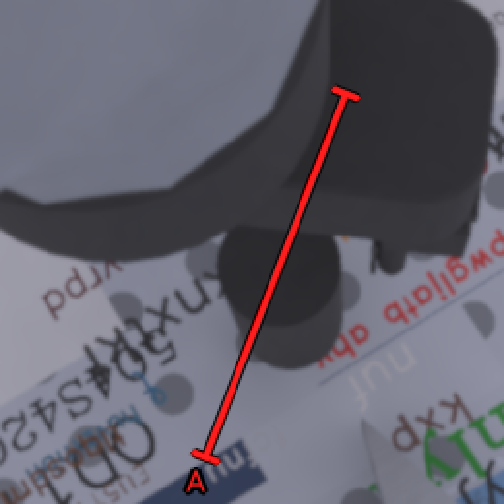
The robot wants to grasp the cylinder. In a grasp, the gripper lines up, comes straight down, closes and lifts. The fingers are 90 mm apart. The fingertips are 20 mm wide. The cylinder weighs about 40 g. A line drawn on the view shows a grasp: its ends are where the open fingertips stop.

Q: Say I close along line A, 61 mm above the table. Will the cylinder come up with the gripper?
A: Yes.
